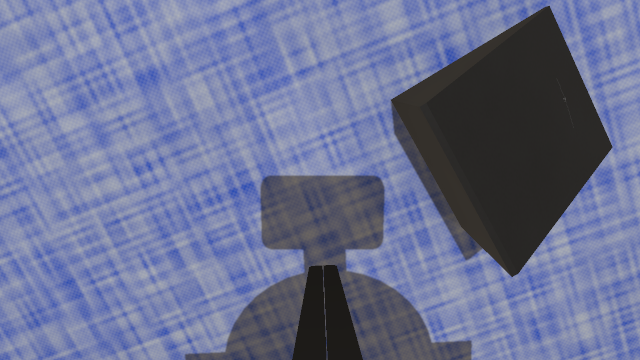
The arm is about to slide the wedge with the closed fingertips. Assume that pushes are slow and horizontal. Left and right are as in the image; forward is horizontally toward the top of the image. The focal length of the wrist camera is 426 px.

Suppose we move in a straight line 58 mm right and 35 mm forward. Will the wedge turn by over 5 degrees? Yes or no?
No
